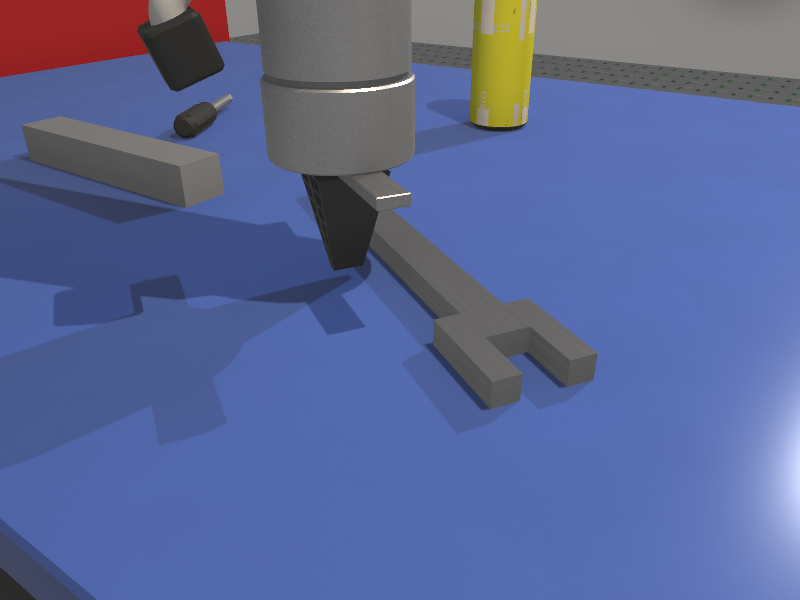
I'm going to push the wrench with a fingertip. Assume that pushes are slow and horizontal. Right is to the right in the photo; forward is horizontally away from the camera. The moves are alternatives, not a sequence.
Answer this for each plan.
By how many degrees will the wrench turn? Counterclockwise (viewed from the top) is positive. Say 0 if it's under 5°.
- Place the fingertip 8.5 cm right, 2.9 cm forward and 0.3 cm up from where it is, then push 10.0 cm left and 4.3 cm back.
24
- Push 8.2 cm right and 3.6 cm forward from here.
-31
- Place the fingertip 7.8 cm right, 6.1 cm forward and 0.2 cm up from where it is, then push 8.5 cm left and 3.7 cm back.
23
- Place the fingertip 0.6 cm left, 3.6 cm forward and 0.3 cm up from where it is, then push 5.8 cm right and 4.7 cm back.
0
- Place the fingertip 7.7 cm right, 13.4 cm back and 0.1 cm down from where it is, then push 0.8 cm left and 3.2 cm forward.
0
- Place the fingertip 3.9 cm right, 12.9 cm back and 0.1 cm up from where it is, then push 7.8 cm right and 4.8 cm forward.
24
